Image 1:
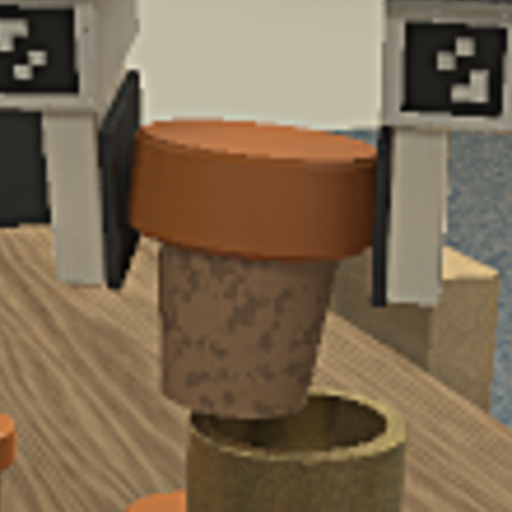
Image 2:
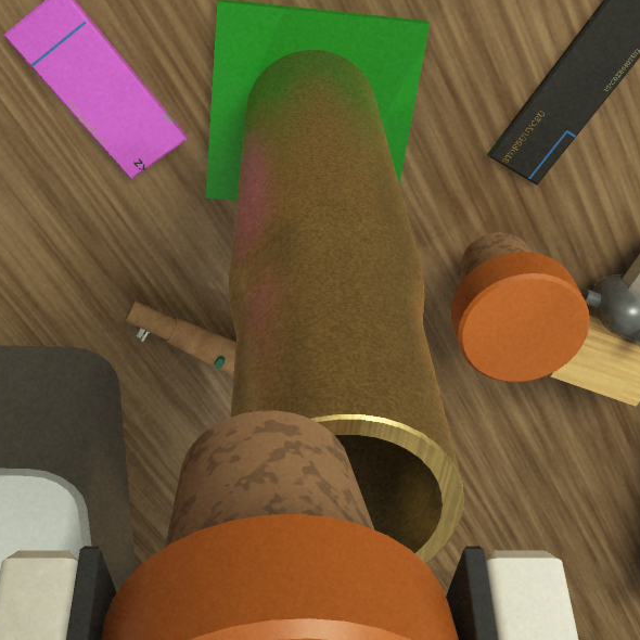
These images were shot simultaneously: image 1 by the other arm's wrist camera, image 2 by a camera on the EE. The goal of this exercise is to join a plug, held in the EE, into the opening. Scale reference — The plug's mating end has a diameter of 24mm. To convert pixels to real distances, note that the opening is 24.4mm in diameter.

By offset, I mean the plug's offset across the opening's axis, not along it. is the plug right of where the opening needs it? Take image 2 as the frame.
no
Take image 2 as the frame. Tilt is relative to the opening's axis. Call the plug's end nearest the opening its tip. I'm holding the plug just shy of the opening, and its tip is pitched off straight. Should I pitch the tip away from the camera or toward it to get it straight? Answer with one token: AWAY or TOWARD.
TOWARD
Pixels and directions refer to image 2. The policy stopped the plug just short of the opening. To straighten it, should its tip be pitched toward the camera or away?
Its tip should be pitched toward the camera.
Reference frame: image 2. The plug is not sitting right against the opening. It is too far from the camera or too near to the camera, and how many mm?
Too near to the camera, by 6.4 mm.
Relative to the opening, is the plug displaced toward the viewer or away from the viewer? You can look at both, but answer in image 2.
Toward the viewer
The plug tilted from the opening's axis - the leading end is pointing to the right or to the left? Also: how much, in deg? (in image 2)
4 degrees left
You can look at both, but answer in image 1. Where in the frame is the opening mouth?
(297, 419)
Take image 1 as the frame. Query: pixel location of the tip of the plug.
(233, 394)
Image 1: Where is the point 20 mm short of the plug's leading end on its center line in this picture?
(248, 254)
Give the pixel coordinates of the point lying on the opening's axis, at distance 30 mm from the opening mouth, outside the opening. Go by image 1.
(306, 202)
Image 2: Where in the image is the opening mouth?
(343, 510)
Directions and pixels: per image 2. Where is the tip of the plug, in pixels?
(265, 479)
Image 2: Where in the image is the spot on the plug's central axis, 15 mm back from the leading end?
(272, 574)
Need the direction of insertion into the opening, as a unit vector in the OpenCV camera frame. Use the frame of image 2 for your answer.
[0.00, -0.54, 0.84]
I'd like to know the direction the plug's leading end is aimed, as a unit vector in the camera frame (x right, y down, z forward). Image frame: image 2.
[-0.07, -0.51, 0.86]
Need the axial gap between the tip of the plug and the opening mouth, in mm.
0.9
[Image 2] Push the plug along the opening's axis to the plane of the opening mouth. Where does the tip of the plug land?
(265, 473)
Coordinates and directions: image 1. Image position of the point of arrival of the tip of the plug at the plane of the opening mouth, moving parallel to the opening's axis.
(233, 400)
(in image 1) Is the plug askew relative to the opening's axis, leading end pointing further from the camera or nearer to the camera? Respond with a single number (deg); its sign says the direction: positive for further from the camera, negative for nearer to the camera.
-1
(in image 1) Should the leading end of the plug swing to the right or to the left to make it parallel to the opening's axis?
Right
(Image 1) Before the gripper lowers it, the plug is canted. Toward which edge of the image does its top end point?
Right
